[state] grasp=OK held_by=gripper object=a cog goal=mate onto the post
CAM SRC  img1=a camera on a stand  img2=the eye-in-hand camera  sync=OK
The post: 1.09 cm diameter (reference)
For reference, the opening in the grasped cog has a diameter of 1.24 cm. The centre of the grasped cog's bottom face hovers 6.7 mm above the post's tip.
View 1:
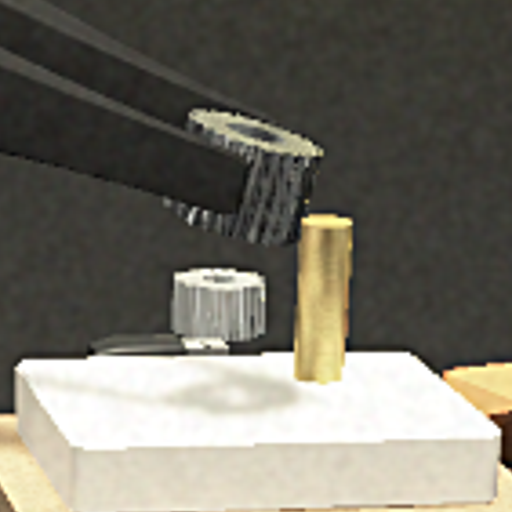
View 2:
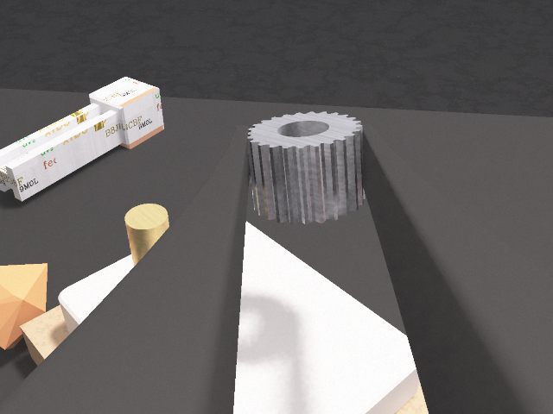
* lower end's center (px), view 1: (229,221)
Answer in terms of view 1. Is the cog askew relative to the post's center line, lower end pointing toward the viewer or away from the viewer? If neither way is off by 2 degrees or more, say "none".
none
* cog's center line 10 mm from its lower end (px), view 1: (243,174)
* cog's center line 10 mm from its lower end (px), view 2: (305,162)
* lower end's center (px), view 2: (308,199)
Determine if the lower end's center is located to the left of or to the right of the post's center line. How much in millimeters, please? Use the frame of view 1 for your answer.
left, 20.1 mm
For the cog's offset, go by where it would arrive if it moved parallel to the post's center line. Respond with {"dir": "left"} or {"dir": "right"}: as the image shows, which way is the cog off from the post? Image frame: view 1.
{"dir": "left"}
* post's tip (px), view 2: (146,216)
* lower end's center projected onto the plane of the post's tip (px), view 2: (308,220)
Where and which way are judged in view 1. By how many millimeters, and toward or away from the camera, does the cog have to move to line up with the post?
36.5 mm away from the camera.
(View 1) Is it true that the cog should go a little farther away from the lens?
Yes
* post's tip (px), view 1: (327,221)
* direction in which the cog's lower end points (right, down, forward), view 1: [-0.28, 0.90, 0.33]
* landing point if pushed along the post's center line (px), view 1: (228,254)
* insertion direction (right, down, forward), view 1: [-0.04, 0.94, 0.33]
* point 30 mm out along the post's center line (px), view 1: (335,80)
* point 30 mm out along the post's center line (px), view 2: (129,112)
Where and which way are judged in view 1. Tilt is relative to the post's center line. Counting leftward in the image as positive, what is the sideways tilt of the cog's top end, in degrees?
-14°
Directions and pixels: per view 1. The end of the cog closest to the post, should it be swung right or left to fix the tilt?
It should be swung right.
